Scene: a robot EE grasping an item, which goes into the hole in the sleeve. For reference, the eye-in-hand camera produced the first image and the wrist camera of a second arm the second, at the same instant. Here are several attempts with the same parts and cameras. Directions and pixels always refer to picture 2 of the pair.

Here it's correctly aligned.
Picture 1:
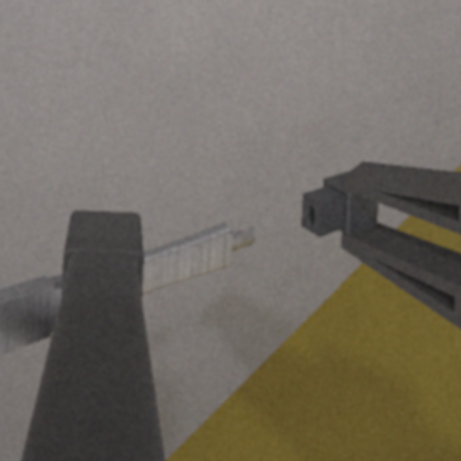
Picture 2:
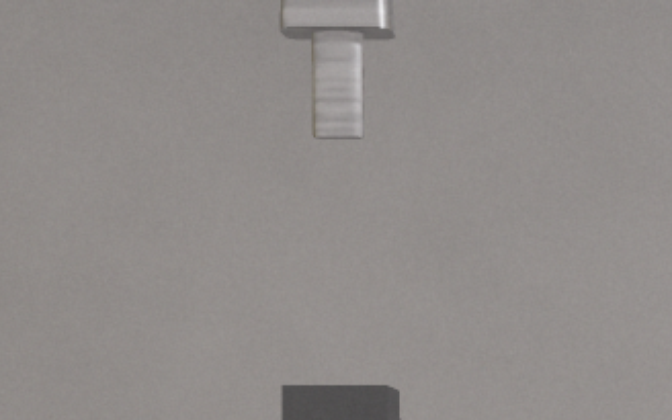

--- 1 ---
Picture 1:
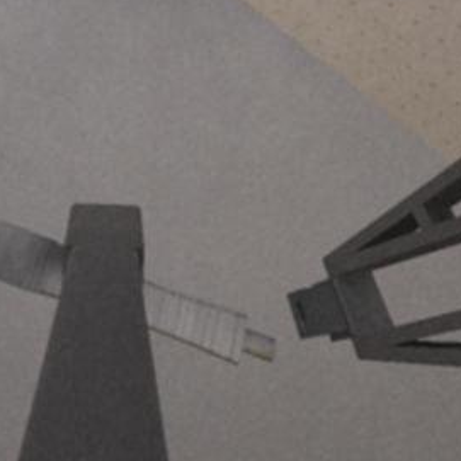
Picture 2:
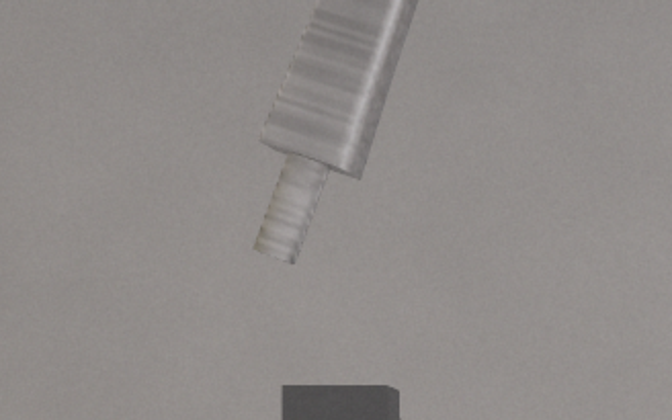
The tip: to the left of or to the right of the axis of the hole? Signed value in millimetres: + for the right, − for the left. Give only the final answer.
-6
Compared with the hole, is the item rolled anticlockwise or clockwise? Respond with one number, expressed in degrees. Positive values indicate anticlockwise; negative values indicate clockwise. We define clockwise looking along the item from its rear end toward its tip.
-21.1
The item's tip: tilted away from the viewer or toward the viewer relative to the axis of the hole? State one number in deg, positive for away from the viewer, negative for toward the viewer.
5.2
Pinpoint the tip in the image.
(273, 257)

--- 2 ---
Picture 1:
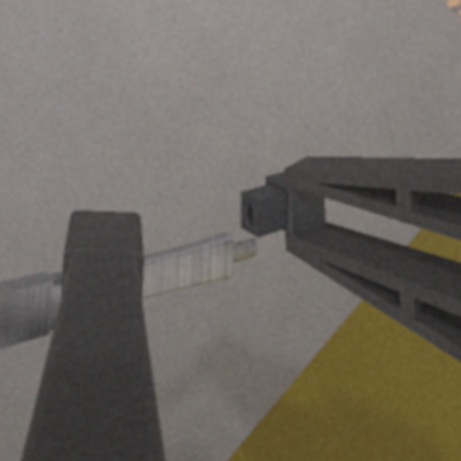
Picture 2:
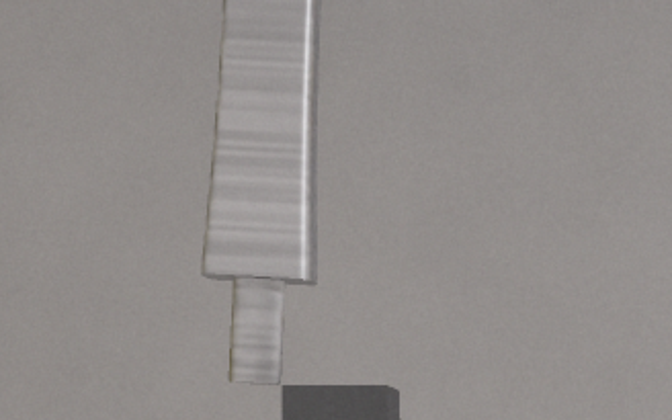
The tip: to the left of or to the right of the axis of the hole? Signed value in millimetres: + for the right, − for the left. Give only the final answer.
-7
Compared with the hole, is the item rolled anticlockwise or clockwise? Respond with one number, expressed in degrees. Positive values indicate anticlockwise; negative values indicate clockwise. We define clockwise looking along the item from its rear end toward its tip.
-0.9
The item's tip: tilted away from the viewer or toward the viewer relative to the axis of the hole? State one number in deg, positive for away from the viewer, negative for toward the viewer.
-0.2
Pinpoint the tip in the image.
(254, 383)
